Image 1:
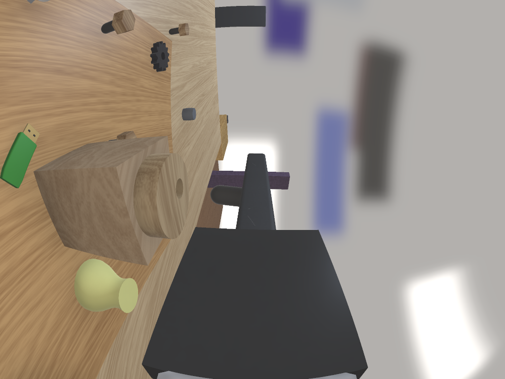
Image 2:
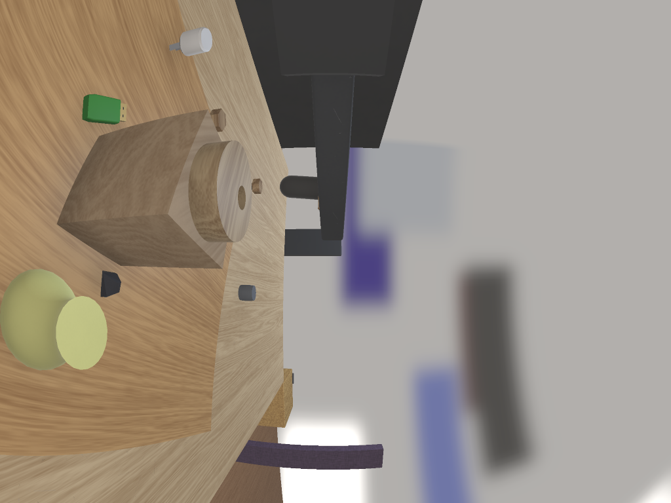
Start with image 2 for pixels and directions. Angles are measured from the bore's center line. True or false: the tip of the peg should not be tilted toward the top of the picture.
True
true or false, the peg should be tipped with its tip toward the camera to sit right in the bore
true
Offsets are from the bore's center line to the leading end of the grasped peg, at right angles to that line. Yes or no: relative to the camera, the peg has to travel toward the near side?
No
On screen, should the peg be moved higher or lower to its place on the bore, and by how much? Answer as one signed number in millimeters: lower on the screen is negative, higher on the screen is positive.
-6 mm
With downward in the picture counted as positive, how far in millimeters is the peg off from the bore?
-6 mm
